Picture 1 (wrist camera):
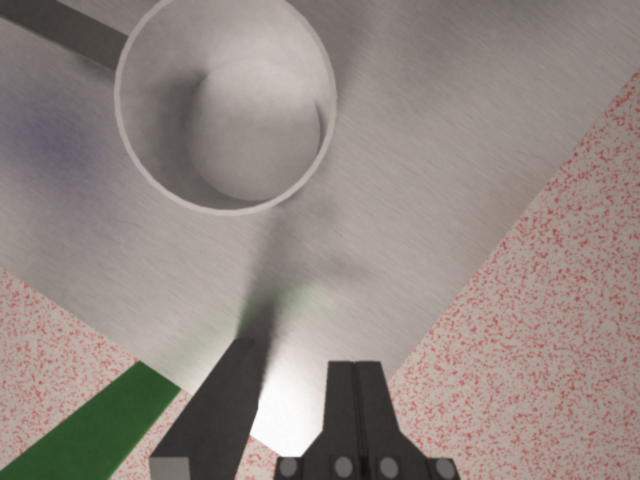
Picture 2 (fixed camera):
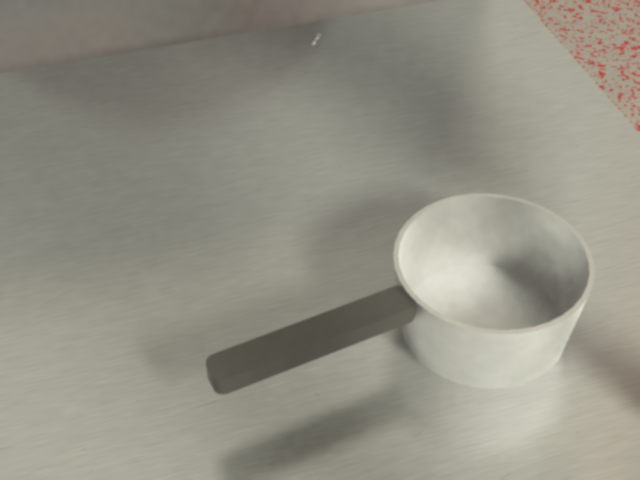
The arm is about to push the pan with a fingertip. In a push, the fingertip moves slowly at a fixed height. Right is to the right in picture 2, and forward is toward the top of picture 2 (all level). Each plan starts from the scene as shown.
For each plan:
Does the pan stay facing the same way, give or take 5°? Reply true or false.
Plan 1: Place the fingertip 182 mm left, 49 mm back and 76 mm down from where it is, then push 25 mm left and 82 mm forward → false
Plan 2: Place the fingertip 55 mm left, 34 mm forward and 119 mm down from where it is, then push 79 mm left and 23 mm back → false
